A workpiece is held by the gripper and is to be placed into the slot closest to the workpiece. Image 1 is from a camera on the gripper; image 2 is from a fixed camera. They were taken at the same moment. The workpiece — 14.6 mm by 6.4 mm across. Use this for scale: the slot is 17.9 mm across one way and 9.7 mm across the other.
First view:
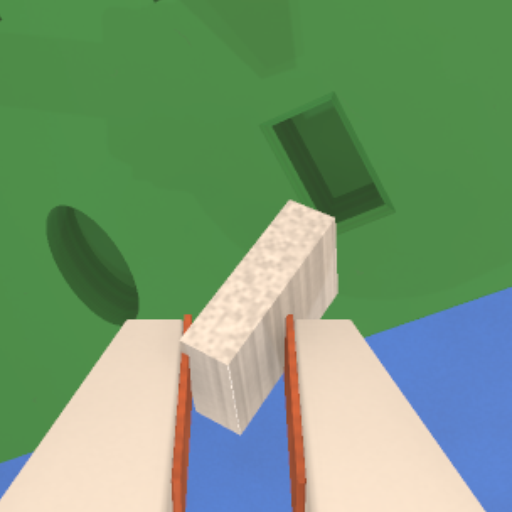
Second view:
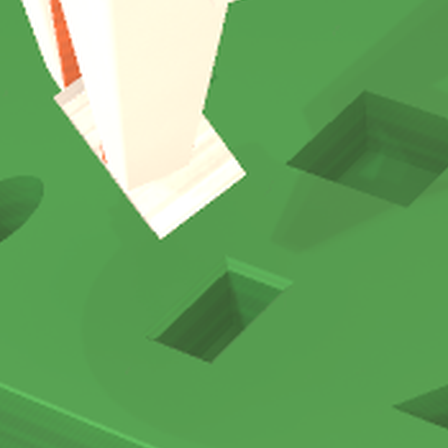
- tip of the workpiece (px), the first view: (314, 247)
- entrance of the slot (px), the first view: (327, 168)
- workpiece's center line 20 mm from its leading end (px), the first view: (228, 365)
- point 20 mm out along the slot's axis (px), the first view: (309, 230)
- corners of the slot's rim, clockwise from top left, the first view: (270, 129), (329, 102), (384, 208), (325, 231)
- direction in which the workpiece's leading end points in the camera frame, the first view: [0.54, -0.62, 0.57]
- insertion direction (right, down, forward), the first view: [0.20, -0.37, 0.91]
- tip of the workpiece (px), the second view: (197, 200)
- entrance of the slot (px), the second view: (218, 308)
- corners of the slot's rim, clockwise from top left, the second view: (153, 333), (227, 263), (282, 283), (209, 355)
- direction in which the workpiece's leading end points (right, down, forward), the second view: [0.50, 0.79, 0.34]
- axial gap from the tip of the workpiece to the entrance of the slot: 20.9 mm
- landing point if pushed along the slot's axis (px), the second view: (209, 316)
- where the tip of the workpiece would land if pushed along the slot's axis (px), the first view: (332, 181)

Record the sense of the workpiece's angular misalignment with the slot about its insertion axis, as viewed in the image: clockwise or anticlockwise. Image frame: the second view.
clockwise

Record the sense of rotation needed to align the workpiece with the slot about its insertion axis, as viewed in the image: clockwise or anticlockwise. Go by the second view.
anticlockwise

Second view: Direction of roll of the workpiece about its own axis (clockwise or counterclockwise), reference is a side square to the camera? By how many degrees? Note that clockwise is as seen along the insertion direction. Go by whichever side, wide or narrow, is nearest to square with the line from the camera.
counterclockwise, 3.4°

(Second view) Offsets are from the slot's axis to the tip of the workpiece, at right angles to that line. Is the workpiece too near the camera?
Yes

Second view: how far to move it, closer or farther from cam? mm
farther, 1.5 mm

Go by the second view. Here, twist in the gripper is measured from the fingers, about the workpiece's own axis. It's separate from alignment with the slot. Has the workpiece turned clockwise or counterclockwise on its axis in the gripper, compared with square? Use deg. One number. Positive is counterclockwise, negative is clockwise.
6.2

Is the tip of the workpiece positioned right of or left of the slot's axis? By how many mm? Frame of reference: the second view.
left, 1.4 mm

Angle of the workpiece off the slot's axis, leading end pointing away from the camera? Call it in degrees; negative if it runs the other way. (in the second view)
-14.2

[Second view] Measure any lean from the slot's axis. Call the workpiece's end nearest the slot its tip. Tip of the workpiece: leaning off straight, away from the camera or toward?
Toward
